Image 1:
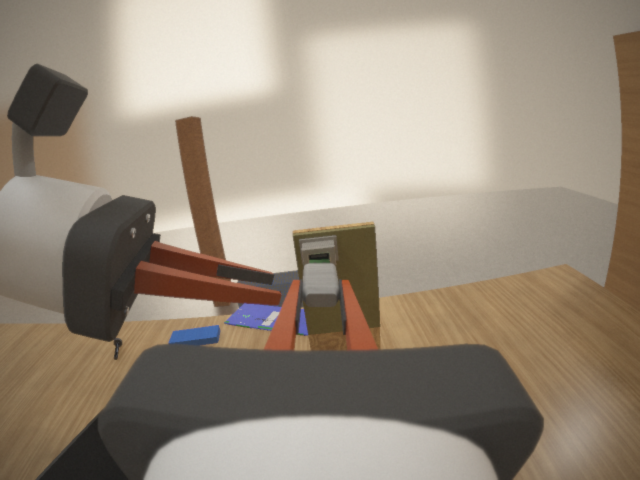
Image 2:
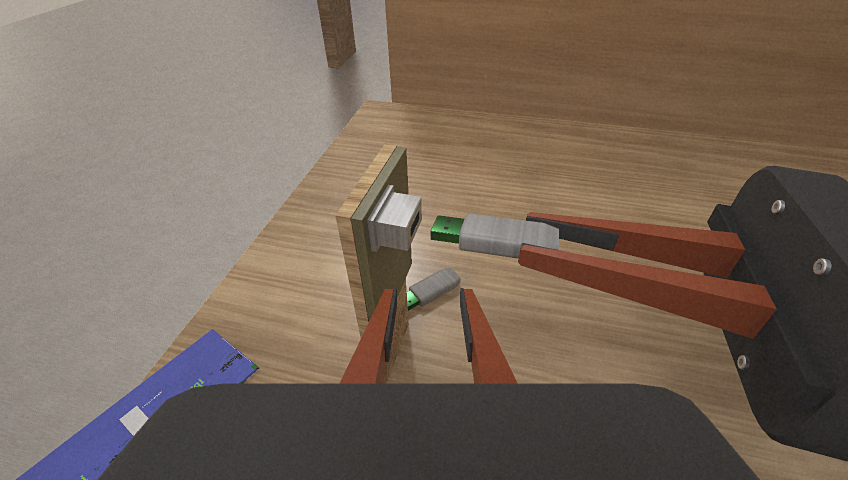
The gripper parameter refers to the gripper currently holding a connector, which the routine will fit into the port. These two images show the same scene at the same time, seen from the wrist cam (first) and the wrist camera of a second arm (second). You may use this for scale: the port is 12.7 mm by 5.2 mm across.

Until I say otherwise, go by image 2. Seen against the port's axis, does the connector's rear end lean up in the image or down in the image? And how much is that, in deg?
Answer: 2° up

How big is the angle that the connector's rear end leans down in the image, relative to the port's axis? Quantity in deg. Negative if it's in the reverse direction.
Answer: -2
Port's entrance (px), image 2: [415, 223]
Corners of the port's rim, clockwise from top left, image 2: [419, 209], [419, 218], [410, 238], [410, 228]
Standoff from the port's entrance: 8.0 mm

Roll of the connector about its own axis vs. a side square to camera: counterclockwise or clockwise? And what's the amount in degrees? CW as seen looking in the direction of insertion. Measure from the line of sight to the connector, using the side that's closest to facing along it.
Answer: 35° counterclockwise
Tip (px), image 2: [433, 227]
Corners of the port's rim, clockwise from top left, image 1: [308, 255], [329, 252], [329, 260], [309, 262]
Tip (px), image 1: [319, 263]
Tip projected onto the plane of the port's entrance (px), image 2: [415, 223]

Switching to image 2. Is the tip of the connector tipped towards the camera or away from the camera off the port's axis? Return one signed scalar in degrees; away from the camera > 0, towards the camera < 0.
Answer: 1
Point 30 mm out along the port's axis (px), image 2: [487, 236]

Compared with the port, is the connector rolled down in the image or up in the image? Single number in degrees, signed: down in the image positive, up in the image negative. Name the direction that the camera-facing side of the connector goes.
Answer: -7
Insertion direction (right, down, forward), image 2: [-0.96, -0.18, 0.20]
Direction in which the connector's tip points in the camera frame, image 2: [-0.97, -0.14, 0.21]
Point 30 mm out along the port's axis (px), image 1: [319, 278]
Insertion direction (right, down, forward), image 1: [-0.01, -0.32, 0.95]
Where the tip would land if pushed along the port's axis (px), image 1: [319, 258]
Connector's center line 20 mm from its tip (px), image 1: [320, 276]
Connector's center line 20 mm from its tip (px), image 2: [482, 233]
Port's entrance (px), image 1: [319, 257]

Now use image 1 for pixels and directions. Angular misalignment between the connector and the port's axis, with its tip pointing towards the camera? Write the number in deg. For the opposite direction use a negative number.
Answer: -2

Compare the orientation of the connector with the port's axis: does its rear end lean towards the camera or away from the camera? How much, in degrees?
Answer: 2° towards
